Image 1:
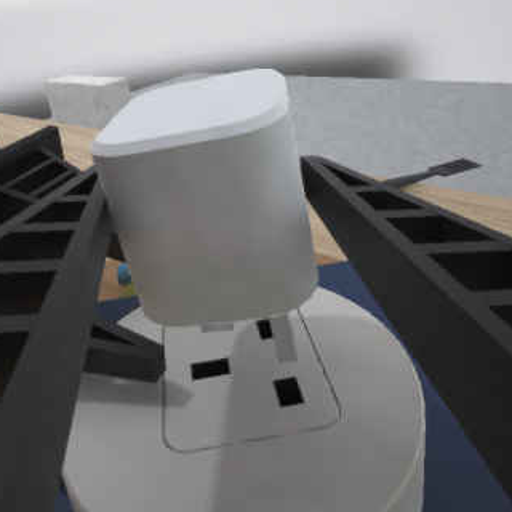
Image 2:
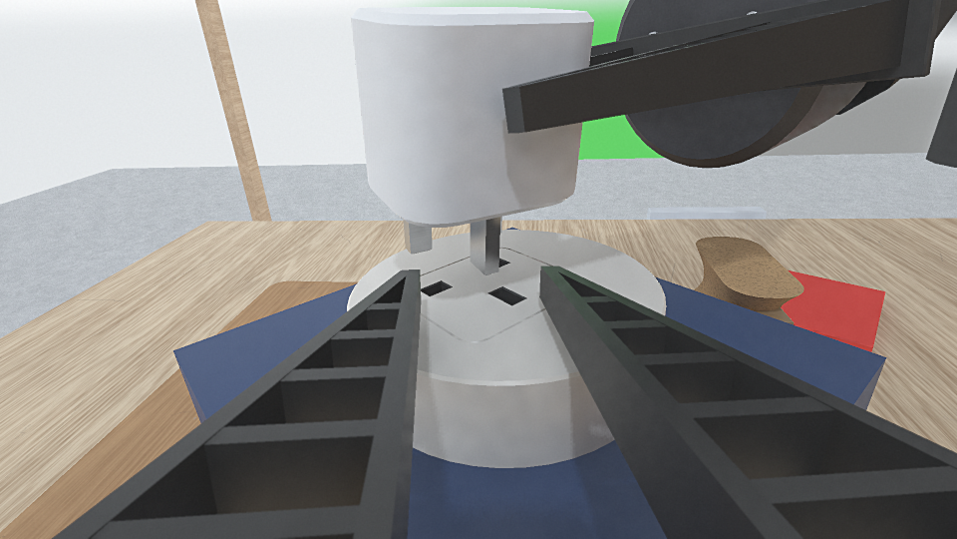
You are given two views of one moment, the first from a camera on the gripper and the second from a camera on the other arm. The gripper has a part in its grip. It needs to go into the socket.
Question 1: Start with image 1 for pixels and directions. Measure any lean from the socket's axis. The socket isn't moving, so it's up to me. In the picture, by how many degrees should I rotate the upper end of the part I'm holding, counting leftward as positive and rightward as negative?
-5°
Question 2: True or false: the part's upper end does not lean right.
true
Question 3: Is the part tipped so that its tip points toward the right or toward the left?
Its tip points toward the right.
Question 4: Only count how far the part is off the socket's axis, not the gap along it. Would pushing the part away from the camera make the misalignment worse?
Yes
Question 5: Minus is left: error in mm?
3 mm
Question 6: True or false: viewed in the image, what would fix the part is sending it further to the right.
False
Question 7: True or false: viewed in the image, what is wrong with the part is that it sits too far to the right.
True
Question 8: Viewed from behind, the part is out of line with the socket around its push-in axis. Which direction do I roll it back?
Counterclockwise
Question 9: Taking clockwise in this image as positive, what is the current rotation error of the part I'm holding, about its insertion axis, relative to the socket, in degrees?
+12°
